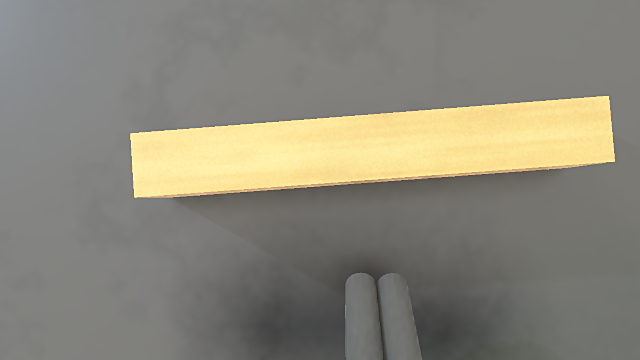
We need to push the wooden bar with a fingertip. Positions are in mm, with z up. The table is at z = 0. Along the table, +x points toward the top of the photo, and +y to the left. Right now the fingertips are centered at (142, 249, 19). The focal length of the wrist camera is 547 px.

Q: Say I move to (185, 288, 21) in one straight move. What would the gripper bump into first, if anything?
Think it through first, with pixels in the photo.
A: Path of the gripper's tip: (375, 296) to (235, 139)
Height above the table: 19 mm to 21 mm
After 31 mm, a finger hits the wooden bar at (282, 186).
Answer: The wooden bar
